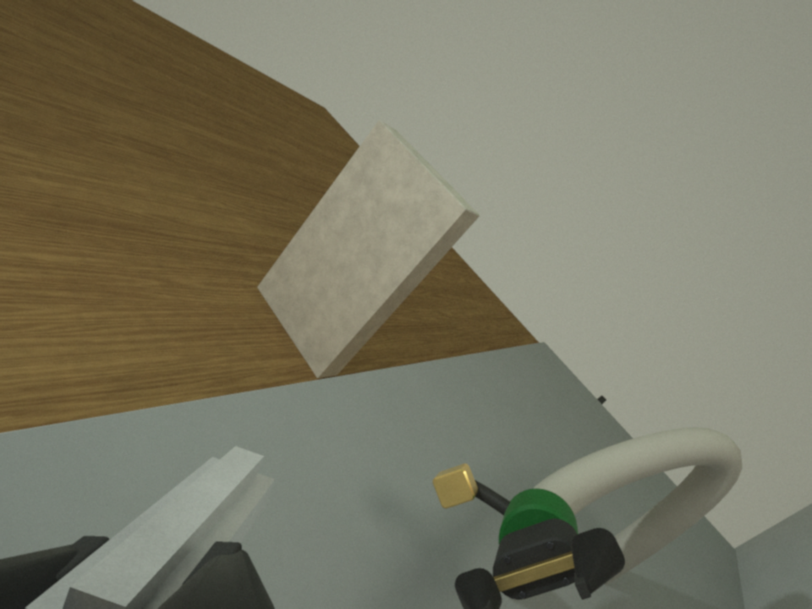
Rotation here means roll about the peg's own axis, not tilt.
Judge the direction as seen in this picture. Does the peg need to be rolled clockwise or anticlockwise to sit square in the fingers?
anticlockwise
